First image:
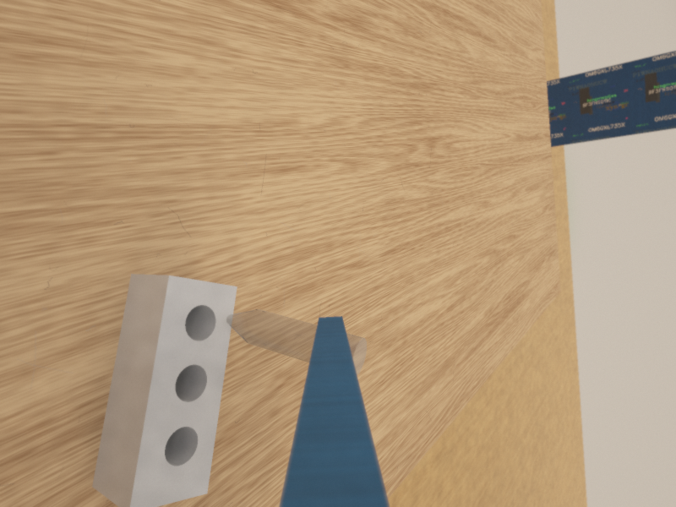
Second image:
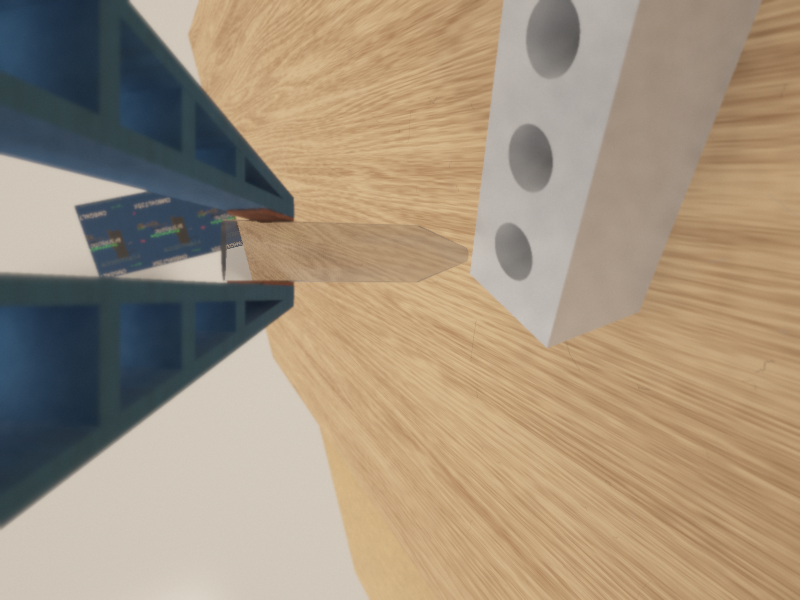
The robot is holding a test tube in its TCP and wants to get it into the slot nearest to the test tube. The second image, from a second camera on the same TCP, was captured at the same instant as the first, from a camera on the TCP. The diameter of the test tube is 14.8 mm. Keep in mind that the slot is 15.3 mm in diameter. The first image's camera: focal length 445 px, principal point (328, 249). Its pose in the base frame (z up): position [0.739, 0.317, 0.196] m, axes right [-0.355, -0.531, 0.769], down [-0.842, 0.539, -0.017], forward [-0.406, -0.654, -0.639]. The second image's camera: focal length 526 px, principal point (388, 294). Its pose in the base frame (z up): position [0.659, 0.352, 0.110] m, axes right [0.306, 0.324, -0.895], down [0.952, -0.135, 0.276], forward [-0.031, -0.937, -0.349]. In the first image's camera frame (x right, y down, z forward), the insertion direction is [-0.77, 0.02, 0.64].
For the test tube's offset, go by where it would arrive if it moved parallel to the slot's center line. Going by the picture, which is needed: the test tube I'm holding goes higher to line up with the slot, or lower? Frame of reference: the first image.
lower

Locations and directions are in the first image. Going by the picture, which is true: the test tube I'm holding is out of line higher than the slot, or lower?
higher

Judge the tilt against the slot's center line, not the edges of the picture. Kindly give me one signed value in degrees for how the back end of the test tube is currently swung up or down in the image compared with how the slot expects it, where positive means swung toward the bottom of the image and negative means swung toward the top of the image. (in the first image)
+7°

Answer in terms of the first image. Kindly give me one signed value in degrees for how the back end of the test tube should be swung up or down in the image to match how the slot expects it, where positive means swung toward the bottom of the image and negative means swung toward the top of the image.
-7°

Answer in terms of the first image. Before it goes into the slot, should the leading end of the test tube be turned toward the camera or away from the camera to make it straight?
away

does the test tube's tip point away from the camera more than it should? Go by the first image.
no

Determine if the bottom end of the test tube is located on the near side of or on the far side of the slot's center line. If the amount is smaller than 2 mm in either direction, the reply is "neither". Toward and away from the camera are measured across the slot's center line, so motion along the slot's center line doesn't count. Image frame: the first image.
Far side

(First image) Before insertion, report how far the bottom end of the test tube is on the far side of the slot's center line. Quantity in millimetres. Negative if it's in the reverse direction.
8
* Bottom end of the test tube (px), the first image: (229, 319)
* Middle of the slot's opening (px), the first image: (200, 322)
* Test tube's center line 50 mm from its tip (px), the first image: (333, 349)
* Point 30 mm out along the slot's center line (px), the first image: (246, 329)
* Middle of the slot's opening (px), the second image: (512, 252)
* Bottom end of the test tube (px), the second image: (466, 254)
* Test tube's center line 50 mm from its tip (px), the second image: (270, 251)
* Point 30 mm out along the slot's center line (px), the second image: (408, 283)
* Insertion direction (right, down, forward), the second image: [0.90, -0.28, 0.35]
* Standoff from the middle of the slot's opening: 9 mm
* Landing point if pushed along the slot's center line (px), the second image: (493, 246)
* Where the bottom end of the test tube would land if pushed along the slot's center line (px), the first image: (216, 317)

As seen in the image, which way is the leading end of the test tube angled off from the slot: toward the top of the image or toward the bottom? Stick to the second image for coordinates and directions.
bottom

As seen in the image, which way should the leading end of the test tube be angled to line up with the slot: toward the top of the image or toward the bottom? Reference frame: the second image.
top

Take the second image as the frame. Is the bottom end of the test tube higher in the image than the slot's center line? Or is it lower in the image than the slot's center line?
Higher

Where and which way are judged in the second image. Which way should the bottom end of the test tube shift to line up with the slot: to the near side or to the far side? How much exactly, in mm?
Near side, 8 mm

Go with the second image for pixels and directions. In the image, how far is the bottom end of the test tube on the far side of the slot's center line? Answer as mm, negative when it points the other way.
8
